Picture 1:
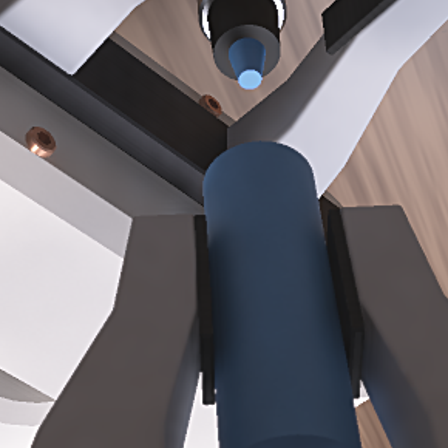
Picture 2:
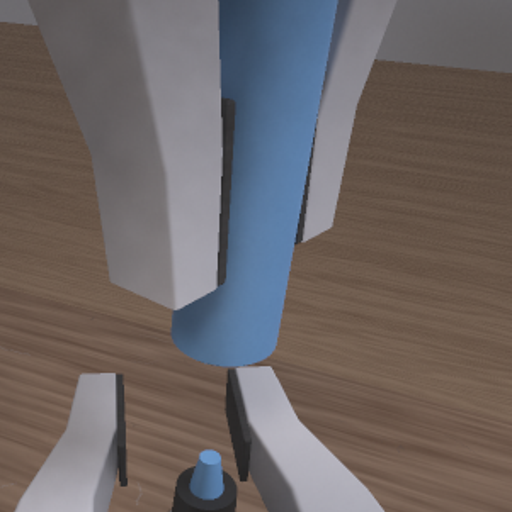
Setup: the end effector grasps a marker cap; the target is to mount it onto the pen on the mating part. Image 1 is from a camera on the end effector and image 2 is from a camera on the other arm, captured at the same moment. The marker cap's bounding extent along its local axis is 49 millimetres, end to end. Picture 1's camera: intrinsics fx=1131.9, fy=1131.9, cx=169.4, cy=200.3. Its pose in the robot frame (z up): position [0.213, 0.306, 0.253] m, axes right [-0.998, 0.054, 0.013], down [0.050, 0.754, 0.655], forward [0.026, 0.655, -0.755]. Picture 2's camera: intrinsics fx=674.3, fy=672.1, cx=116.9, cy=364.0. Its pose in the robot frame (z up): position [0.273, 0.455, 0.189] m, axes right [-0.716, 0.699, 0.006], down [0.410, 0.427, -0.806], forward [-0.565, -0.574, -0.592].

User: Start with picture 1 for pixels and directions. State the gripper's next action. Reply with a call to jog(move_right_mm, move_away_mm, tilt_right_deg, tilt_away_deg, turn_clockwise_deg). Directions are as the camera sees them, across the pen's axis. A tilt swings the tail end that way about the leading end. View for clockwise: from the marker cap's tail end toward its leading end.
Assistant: jog(0.5, -0.1, 0, 0, 0)

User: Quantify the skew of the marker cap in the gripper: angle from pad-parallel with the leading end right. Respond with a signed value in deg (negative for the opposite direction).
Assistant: -0.2
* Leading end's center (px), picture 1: [258, 183]
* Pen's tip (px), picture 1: [250, 79]
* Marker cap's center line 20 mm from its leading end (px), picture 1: [270, 286]
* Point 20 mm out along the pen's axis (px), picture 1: [259, 160]
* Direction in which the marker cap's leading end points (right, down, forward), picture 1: [-0.02, -0.65, 0.76]
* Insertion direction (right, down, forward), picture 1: [-0.01, -0.66, 0.76]
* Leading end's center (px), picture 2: [223, 337]
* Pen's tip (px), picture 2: [210, 457]
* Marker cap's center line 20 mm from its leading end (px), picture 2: [238, 209]
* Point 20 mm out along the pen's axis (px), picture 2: [221, 361]
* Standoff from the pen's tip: 25 mm
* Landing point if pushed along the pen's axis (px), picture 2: [208, 458]
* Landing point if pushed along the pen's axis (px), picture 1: [246, 80]
